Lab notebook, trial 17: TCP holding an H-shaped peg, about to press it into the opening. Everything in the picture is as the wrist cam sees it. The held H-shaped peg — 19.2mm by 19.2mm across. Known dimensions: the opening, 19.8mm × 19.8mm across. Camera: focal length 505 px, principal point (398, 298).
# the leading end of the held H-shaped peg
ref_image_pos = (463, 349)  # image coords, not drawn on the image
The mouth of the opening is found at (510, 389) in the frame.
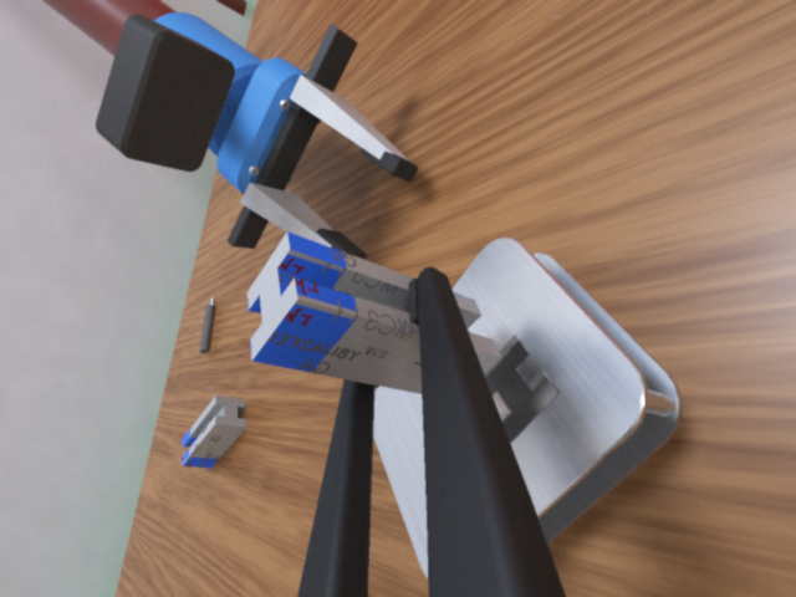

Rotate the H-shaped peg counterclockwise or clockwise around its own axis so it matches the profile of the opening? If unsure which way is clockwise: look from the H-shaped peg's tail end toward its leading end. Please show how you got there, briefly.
Across its leading end, its midline runs from (440, 370) to (487, 327)
Matched to the opening, that would run from (442, 374) to (485, 323)
So it's rolled about 9° clockwise
Answer: Counterclockwise
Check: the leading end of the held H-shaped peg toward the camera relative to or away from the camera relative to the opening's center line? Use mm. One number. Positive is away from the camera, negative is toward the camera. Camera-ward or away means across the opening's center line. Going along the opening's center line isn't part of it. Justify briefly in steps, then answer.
Leading end at (463, 349), opening at (510, 389)
Gap along the axis ≈ 12.2 mm
Pushed straight in, it lands at (494, 358)
Its miss has a component of 22.9 px away from the camera
Scale that way ≈ 2.83 px/mm
Offset = 22.9 / 2.83 = 8.1 mm
Answer: 8.1
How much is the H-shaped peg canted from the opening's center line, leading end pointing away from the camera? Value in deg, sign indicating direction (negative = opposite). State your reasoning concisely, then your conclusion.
If it were straight, the H-shaped peg would be seen about 46° from end-on
It's seen about 46° from end-on
Its tail end leans 46 - 46 = 0°
Answer: 0
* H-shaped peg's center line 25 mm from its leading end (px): (388, 328)
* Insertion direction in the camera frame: [0.78, 0.25, 0.57]
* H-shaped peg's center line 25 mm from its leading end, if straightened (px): (388, 328)
